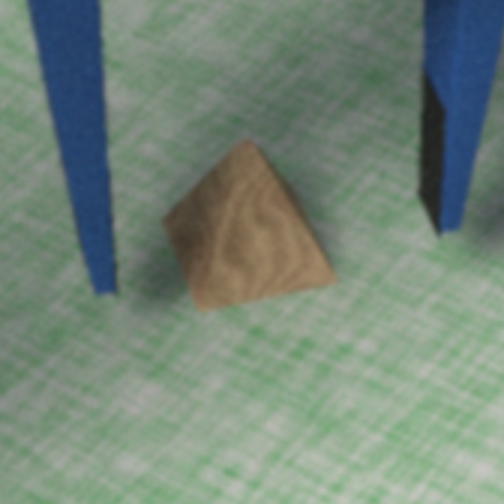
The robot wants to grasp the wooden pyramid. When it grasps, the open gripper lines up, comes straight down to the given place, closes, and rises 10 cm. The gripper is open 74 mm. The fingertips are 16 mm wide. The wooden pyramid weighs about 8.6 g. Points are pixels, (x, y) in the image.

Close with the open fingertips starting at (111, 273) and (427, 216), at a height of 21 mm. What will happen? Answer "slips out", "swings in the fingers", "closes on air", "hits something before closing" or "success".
closes on air
